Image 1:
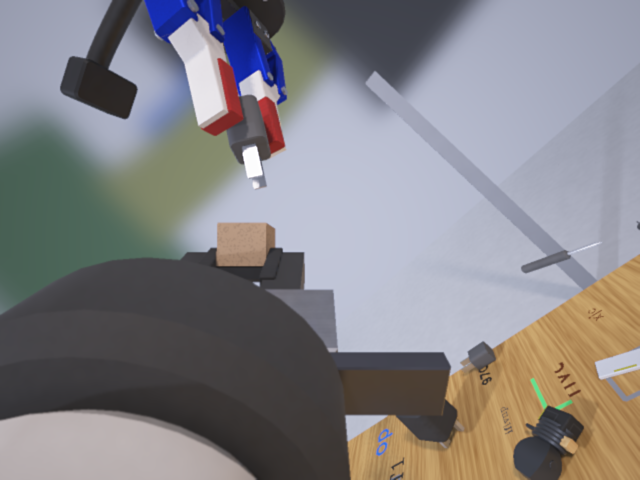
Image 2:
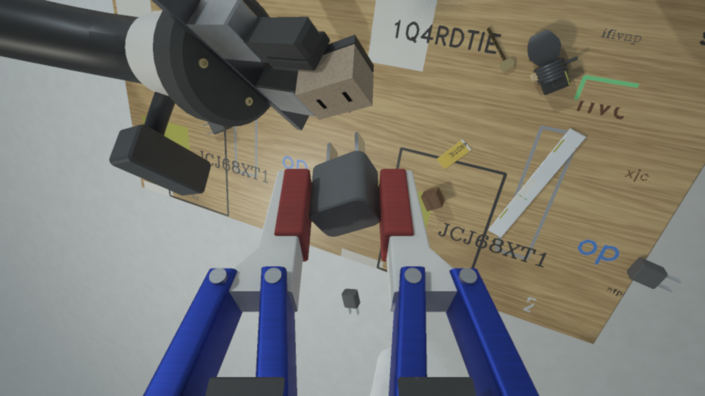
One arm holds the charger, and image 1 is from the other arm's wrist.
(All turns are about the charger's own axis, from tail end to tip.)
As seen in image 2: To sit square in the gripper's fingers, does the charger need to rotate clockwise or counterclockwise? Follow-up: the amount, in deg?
Clockwise, 27°

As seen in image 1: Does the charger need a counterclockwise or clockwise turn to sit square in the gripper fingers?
Counterclockwise

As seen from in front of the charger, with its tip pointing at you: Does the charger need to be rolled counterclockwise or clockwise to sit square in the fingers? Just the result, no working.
Counterclockwise

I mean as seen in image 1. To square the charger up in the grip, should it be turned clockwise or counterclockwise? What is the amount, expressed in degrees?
Counterclockwise, 27°
